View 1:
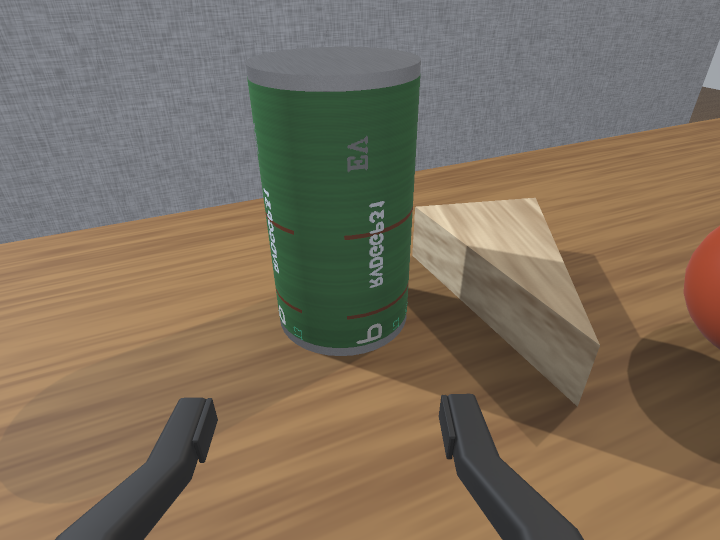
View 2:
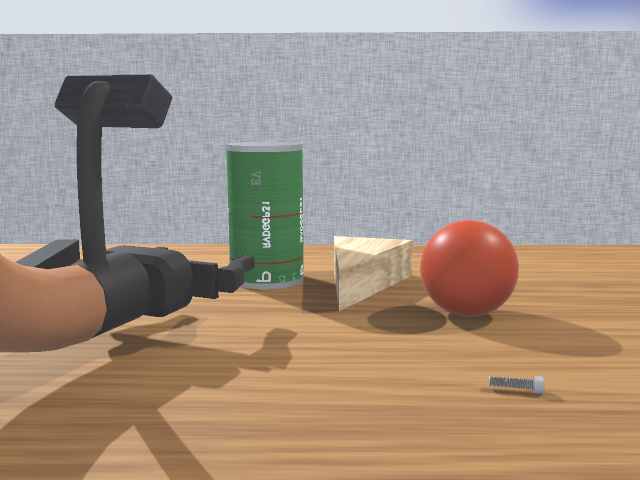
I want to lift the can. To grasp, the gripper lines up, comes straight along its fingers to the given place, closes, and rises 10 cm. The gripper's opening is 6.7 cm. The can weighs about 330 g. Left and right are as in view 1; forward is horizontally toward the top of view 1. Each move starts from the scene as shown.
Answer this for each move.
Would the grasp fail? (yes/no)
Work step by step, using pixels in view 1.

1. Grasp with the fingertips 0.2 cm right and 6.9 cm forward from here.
Open fingertips: [262, 279] and [420, 277]
Their height above the table: 4.1 cm
Way in: clear.
The fingers overlap it by 0.4 cm from their tips.
They only catch its edge, so the first finger pushes it aside.
Answer: yes

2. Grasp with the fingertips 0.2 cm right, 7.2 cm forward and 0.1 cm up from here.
Open fingertips: [264, 273] and [420, 270]
Their height above the table: 4.2 cm
Way in: clear.
The fingers overlap it by 0.8 cm from their tips.
They only catch its edge, so the first finger pushes it aside.
Answer: yes
